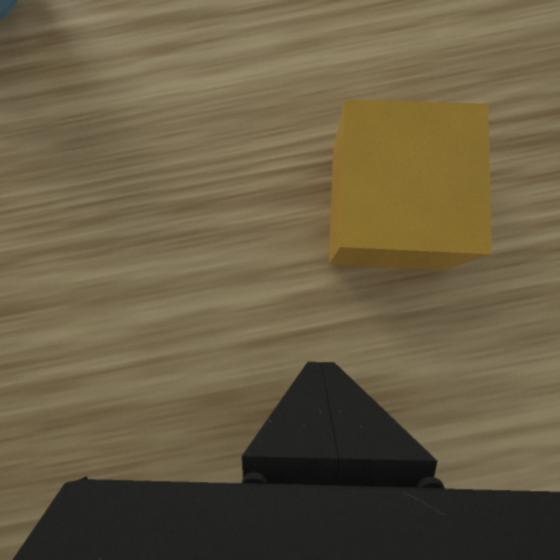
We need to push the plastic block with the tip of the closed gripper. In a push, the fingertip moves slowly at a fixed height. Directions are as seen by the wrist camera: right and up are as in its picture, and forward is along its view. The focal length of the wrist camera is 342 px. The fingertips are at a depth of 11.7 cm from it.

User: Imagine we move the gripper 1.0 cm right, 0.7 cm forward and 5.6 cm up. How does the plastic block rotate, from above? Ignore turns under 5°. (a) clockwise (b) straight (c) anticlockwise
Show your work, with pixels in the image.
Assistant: The push goes from [320, 376] to [345, 216].
In the image, it goes mostly up.
The center of mass is at [400, 192].
The push's line passes left of the center of mass.
Pushing up, left of the center of mass, turns it clockwise.
Answer: a

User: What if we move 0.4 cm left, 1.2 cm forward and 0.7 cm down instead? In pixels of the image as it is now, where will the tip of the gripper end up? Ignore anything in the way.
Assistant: [306, 386]

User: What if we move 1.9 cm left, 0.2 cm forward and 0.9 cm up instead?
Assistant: [264, 348]

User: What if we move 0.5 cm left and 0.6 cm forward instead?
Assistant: [303, 371]
